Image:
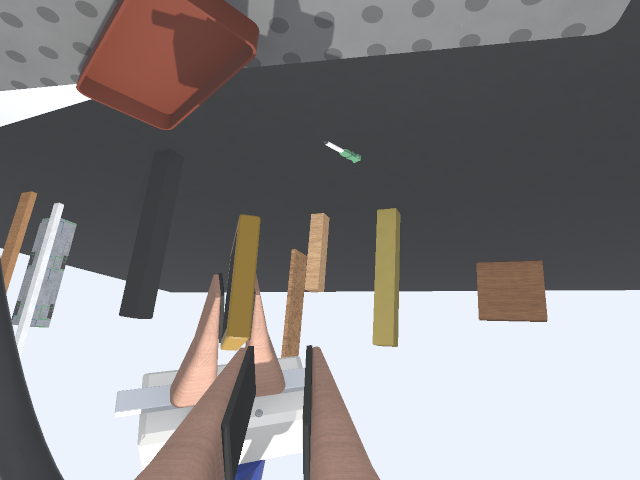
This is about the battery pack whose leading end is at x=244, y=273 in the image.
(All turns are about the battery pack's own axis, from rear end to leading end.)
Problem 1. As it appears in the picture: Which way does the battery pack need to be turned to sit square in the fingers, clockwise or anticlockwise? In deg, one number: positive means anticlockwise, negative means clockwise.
+9
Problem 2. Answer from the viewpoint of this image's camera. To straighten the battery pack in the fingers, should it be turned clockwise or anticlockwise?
Anticlockwise
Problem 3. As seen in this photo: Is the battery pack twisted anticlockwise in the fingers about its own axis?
No
